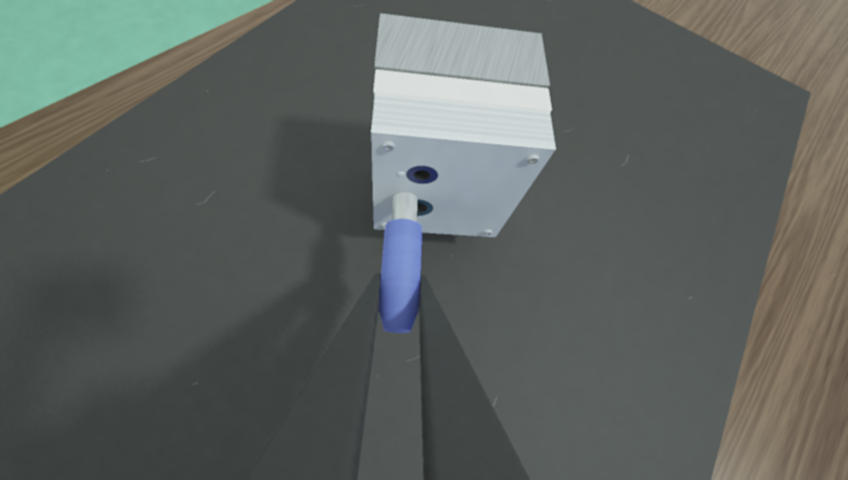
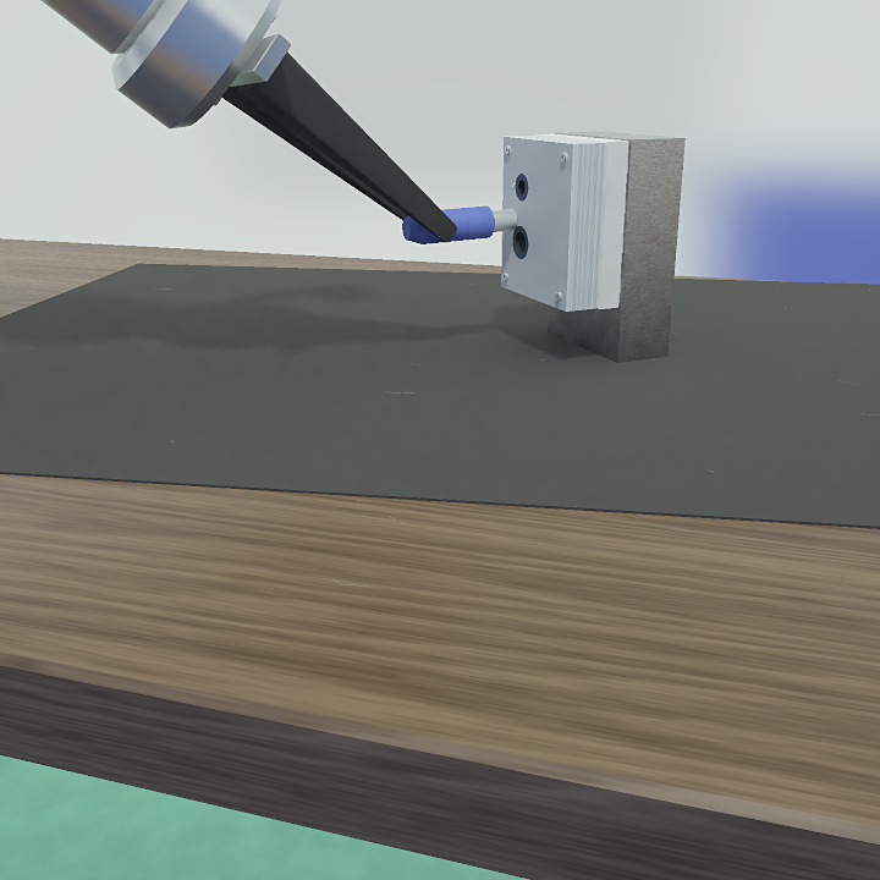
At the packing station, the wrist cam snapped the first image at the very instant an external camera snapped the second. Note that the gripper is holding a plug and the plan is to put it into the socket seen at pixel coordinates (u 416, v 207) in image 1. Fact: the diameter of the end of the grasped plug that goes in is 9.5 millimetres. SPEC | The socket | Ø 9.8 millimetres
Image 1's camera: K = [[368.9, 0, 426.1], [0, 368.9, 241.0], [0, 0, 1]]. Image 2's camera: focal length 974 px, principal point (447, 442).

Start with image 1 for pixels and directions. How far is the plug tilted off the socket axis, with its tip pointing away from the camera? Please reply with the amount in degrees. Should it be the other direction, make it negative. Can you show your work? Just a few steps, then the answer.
If it were straight, the plug would be seen about 59° from end-on
It's seen about 60° from end-on
Its rear end leans 60 - 59 = 1° further from the camera, so its tip points nearer to the camera
=> -1
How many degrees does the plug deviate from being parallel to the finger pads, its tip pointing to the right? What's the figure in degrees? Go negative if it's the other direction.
1
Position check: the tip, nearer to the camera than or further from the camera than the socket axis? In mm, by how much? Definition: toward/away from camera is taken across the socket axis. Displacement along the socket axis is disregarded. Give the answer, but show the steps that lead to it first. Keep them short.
Image 1: tip at (405, 195), socket at (416, 207)
Image 2: tip at (515, 219), socket at (520, 242)
Let g be the gap along the axis, d the offset away from image 1's camera, and s the offset to the right in image 1
s ≈ -4.5 mm
In image 1 it looks -4.8 mm out along the axis: 0.87 g + 0.49 d + 0.01 s = -4.8
In image 2 it looks -10.6 mm across the axis (down is positive): 0.99 d + 0.12 s = -10.6
Solving: g = 0.3 mm, d = -10.2 mm
=> 10.2 mm nearer
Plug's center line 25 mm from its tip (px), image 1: (402, 253)
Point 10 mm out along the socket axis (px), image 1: (415, 228)
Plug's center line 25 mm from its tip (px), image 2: (465, 224)
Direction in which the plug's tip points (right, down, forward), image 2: [0.91, -0.17, 0.37]
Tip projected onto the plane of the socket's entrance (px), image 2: (515, 219)
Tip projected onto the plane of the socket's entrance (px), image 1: (405, 194)
